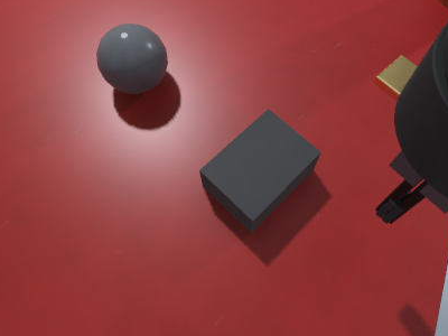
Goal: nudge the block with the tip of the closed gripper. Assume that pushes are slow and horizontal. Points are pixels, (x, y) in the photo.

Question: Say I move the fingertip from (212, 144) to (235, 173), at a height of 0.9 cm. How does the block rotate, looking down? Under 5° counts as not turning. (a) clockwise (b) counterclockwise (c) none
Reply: b
